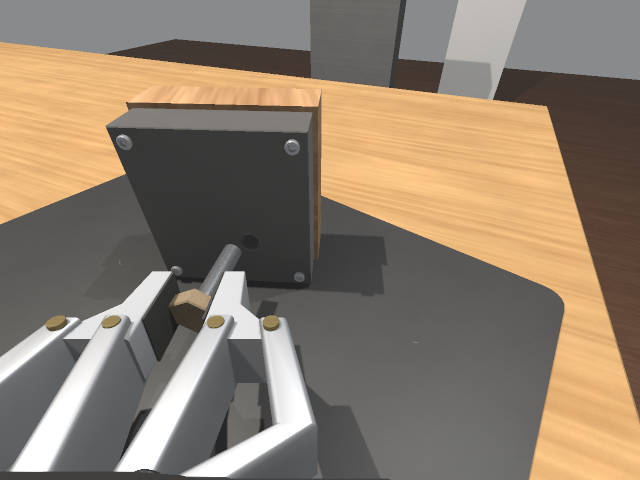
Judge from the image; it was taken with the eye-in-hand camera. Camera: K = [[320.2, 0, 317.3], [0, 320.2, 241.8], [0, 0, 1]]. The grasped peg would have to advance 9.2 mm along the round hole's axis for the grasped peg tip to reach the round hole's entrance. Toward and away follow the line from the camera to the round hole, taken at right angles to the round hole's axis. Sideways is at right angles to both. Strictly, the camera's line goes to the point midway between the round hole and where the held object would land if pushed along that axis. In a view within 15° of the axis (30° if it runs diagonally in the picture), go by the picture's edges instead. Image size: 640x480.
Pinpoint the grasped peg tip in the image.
(232, 250)

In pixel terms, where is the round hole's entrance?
(249, 243)

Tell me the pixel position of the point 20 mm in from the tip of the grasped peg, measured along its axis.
(212, 285)

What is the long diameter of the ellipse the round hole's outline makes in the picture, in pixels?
19 px

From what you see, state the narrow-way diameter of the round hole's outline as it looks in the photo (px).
14 px

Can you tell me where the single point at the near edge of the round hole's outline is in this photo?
(252, 236)

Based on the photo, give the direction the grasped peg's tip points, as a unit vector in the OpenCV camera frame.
[0.18, -0.64, 0.75]

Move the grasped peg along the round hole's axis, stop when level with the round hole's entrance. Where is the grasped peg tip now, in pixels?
(238, 237)

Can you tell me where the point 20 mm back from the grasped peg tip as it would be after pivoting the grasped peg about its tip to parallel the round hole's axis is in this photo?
(218, 286)

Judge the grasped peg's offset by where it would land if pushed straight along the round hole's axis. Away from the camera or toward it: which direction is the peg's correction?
Away from the camera.
